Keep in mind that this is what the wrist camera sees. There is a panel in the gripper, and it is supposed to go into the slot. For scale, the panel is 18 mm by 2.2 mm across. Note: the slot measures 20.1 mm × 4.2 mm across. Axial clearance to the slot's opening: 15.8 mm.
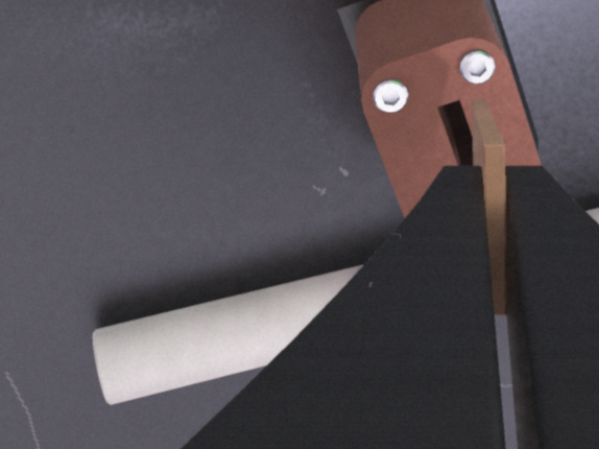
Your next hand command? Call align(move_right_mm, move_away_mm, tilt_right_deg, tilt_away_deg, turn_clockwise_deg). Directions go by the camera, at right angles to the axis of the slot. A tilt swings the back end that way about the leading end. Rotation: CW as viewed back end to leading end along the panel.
align(-2.3, 6.9, 1, 21, -18)
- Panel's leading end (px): (479, 153)
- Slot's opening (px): (465, 151)
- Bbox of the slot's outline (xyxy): [437, 99, 492, 200]
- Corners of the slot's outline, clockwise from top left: (437, 107), (459, 99), (492, 193), (470, 200)
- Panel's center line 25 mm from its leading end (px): (483, 171)
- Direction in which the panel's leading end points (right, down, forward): [0.02, -0.09, 1.00]
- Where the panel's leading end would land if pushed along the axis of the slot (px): (468, 114)
